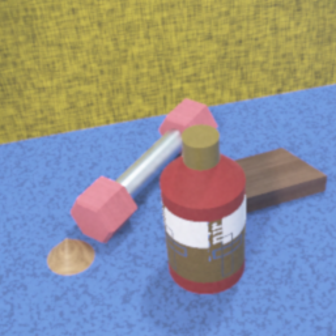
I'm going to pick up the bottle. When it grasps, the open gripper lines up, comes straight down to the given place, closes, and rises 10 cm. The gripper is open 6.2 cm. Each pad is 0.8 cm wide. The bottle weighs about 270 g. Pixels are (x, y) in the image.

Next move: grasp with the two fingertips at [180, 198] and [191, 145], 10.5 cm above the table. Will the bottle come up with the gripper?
No.
